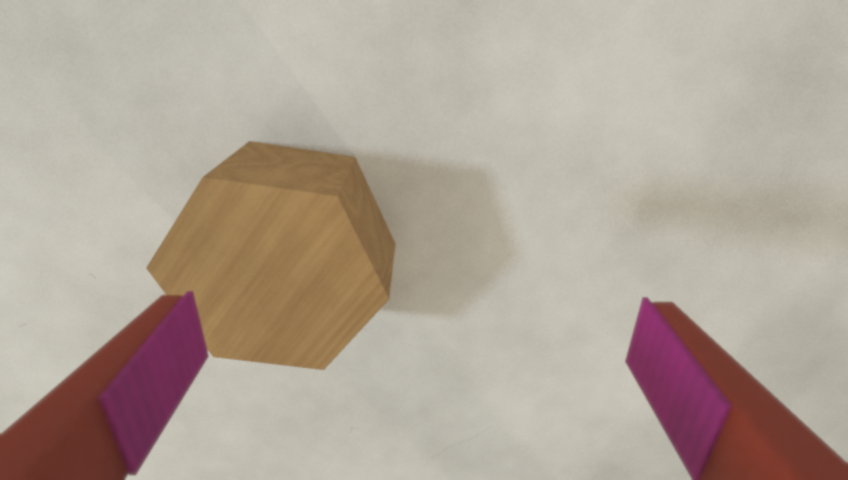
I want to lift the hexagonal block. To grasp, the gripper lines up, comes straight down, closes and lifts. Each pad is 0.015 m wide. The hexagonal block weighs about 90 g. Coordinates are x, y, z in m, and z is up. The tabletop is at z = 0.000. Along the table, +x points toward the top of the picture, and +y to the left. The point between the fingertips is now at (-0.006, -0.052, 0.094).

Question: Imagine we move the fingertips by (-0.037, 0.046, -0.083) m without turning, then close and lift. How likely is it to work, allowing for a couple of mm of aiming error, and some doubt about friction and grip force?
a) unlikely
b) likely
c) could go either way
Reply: b

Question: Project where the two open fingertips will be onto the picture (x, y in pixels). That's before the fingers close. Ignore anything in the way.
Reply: (193, 270) and (407, 273)

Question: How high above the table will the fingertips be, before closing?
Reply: 0.011 m

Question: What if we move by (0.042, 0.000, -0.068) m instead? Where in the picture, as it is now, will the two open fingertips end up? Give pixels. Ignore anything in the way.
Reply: (272, 52) and (566, 57)

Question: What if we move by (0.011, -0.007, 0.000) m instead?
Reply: (228, 276) and (683, 282)

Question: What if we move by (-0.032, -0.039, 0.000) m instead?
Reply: (410, 443) and (778, 447)

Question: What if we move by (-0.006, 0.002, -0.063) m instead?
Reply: (284, 218) and (543, 222)

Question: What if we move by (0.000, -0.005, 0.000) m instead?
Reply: (225, 324) and (656, 330)

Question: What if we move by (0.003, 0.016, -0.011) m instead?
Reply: (144, 282) and (537, 287)

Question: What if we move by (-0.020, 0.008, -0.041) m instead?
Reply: (249, 293) and (533, 297)
